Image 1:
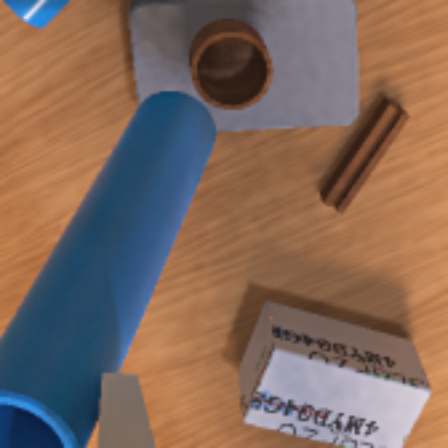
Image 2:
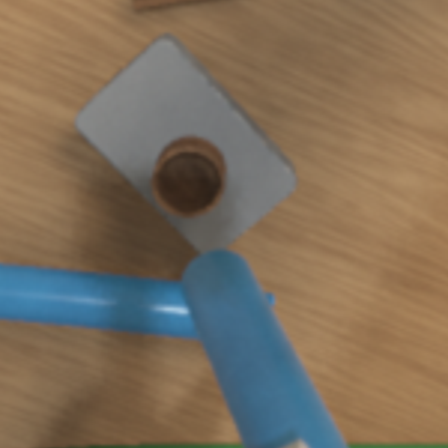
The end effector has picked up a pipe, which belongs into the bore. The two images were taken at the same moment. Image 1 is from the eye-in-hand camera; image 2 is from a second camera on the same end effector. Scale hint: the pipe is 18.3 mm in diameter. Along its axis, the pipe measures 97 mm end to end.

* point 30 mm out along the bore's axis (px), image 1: [242, 108]
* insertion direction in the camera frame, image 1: [0.12, -0.55, 0.82]
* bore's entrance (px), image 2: [188, 182]
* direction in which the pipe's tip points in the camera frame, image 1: [0.34, -0.62, 0.70]
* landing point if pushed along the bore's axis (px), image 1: [170, 67]
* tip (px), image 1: [174, 130]
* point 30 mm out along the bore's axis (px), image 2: [182, 212]
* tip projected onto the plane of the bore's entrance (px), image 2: [220, 225]
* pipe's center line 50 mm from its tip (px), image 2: [267, 390]
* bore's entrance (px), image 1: [232, 71]
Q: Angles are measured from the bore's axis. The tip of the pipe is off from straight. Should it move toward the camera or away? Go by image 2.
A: away
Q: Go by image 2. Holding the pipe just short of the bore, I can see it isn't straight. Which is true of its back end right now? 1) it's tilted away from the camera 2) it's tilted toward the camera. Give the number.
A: 1
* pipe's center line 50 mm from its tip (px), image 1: [110, 256]
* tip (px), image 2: [216, 282]
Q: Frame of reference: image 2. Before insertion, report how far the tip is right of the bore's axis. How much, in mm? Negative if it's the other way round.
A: 11
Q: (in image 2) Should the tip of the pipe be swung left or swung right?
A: It should be swung right.
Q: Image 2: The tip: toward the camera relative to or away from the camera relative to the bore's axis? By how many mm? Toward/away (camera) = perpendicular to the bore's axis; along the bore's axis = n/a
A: away, 12 mm
